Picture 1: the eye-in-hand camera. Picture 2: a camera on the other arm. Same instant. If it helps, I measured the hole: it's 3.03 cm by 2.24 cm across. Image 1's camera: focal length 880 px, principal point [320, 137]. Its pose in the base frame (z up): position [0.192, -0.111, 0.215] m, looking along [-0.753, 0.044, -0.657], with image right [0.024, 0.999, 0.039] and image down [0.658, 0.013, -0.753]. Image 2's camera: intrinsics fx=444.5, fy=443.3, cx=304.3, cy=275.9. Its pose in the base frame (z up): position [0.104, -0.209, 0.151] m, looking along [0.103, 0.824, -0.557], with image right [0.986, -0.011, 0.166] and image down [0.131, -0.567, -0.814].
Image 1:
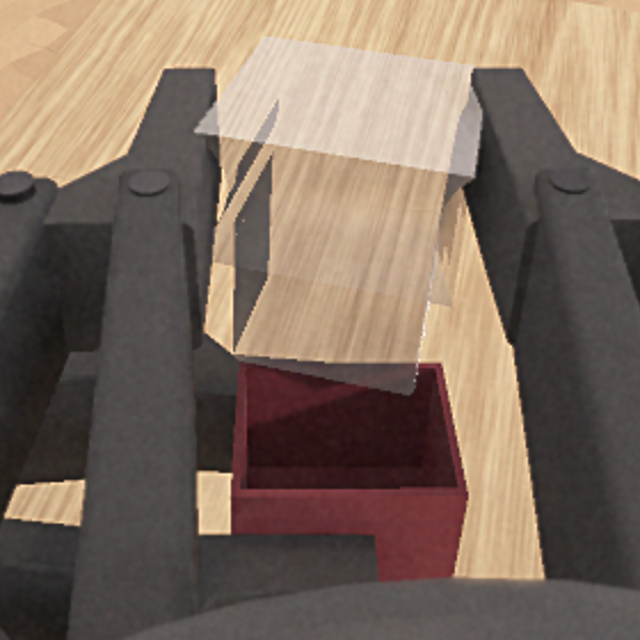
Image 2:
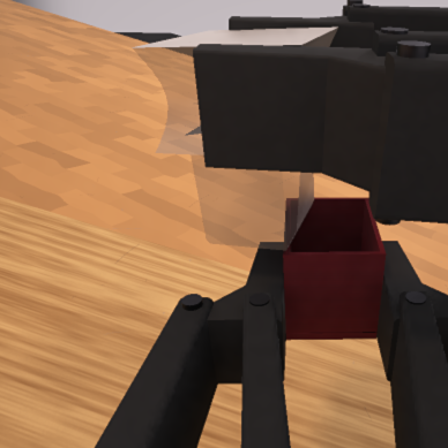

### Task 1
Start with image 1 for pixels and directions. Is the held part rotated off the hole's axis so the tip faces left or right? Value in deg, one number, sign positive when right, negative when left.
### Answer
-1
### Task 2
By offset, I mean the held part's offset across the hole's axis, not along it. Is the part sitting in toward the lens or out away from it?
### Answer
out
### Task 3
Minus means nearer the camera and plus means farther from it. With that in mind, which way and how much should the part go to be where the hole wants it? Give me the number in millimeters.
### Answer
-17.6 mm
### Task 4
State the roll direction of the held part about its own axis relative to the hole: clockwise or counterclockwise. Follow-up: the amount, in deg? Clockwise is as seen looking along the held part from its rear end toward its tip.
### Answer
15° clockwise
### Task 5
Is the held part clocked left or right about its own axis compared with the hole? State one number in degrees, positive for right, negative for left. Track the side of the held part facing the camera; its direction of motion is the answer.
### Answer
-15
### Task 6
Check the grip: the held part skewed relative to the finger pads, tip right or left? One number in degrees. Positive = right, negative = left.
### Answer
-2
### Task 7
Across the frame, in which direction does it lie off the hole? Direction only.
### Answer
left
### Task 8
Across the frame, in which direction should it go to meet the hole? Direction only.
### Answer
right
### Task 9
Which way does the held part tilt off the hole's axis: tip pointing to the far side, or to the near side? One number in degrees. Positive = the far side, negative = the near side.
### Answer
-2
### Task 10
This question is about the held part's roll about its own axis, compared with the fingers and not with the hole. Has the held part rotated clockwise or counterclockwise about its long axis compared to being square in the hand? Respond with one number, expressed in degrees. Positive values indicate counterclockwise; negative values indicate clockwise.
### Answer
-15
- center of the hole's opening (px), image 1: [345, 424]
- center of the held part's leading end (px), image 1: [334, 335]
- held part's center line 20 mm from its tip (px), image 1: [343, 237]
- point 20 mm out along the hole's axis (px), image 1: [352, 324]
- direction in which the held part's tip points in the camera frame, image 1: [-0.06, 0.87, 0.49]
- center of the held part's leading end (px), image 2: [264, 222]
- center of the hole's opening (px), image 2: [330, 222]
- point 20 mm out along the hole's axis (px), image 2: [332, 150]
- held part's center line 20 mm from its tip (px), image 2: [257, 148]
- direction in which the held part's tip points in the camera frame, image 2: [0.04, 0.84, 0.55]
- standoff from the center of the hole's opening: 0.7 mm
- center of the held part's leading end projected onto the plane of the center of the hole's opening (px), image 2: [265, 224]
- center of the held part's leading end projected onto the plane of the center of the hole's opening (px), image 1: [334, 339]
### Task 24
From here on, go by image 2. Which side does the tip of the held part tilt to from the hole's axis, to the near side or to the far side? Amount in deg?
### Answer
1° to the near side
